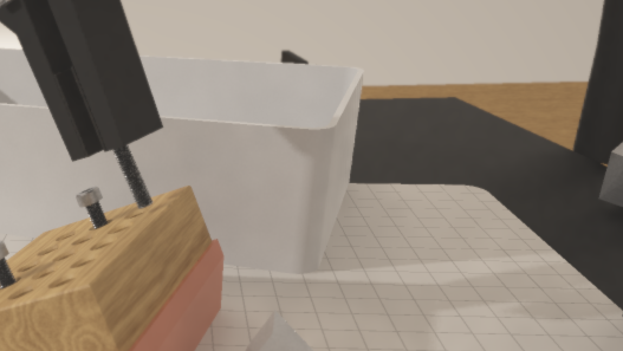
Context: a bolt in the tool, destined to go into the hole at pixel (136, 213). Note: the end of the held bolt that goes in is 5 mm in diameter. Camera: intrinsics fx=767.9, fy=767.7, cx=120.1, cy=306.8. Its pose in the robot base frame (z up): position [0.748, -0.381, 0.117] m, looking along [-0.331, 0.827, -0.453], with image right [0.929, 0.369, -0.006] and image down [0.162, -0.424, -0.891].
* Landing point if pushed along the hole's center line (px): [148, 212]
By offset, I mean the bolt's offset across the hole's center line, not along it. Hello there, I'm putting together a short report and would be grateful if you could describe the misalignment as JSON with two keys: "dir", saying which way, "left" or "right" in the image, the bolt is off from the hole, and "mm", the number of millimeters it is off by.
{"dir": "right", "mm": 3.5}
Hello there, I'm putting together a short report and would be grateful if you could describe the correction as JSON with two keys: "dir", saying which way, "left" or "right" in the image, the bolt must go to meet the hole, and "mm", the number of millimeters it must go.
{"dir": "left", "mm": 3.5}
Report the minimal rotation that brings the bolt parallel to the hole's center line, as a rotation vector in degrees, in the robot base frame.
[-3, 0, -1]
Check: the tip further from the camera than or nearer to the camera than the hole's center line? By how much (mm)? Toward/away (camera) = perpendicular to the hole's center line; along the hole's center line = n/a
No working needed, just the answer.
Nearer, 5.9 mm
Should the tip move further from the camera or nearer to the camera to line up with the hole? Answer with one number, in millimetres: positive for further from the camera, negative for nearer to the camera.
5.9
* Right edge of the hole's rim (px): [146, 209]
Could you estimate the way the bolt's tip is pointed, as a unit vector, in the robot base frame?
[0.41, 0.06, -0.91]
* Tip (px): [145, 205]
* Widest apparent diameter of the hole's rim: 21 px
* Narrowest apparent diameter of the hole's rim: 4 px
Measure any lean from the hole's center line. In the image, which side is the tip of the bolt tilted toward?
Right
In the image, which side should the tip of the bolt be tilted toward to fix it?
Left
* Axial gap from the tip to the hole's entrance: 2.2 mm
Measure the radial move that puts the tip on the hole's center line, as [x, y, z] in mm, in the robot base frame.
[-5.3, 3.7, -2.3]
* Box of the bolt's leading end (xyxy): [138, 201, 153, 209]
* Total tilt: 4°
